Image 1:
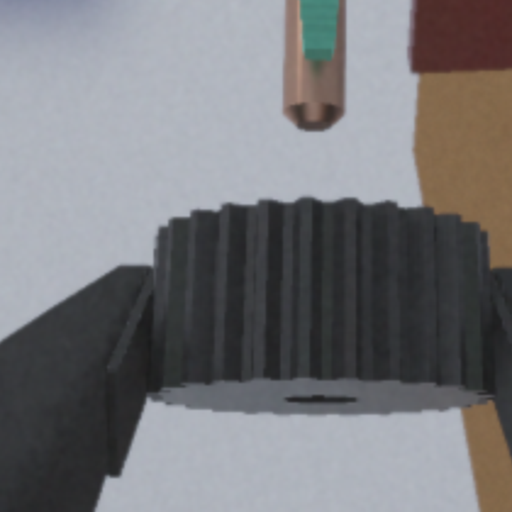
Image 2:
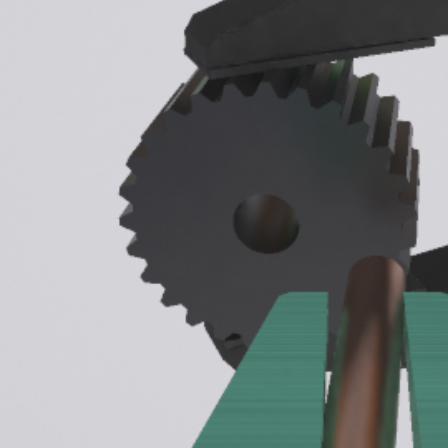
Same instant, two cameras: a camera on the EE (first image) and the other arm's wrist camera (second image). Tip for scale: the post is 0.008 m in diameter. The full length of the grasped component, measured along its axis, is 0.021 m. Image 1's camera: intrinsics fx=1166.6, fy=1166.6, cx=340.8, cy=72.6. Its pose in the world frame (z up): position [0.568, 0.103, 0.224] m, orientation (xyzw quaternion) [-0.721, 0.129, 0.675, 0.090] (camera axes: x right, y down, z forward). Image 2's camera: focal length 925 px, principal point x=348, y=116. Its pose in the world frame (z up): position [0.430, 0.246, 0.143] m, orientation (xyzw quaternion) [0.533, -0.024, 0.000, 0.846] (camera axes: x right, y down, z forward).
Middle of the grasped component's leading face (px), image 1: x=322, y=241
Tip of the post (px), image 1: x=313, y=126
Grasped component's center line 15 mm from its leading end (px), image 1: x=321, y=353
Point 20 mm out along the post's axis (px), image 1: x=311, y=285
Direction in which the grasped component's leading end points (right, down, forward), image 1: [0.00, -0.93, 0.37]
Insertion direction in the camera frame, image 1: [0.00, -0.93, 0.37]
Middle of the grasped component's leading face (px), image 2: x=266, y=224
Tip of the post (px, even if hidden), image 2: x=377, y=274
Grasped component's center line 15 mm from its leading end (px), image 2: x=282, y=180
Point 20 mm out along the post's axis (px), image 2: x=385, y=207
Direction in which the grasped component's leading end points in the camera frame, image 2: [-0.09, 0.37, -0.93]
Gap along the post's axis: 10.5 mm
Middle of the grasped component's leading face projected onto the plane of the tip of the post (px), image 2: x=252, y=260
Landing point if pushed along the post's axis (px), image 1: x=323, y=166

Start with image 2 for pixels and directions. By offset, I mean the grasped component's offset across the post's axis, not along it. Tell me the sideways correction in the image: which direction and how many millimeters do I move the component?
Right, 17.2 mm

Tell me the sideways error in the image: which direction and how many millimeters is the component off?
Left, 17.2 mm

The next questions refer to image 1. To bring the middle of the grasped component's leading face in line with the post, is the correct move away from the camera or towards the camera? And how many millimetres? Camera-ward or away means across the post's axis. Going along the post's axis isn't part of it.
17.3 mm towards

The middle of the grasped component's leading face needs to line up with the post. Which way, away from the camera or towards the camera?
Towards
